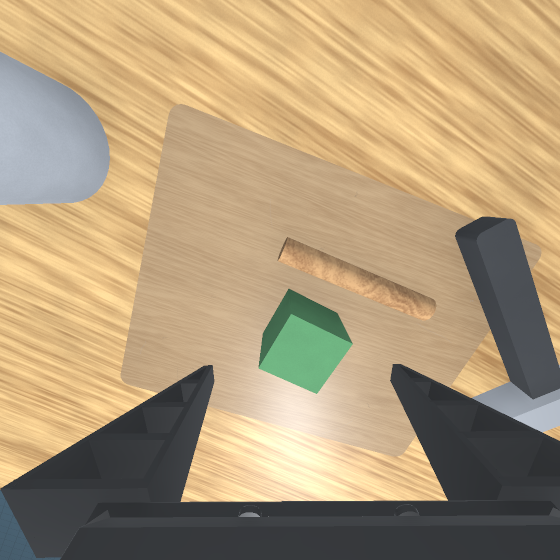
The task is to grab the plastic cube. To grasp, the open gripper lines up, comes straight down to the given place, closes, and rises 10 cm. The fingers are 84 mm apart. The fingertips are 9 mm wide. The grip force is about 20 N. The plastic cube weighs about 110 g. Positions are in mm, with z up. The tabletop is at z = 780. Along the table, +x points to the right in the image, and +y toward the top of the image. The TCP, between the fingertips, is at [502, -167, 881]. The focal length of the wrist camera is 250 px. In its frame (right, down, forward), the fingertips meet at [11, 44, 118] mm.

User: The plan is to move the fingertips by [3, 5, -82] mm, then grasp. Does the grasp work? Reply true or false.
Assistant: false

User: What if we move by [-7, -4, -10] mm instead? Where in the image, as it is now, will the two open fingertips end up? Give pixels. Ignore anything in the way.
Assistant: [205, 366] and [368, 365]

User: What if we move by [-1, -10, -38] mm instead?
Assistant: [229, 346] and [362, 345]
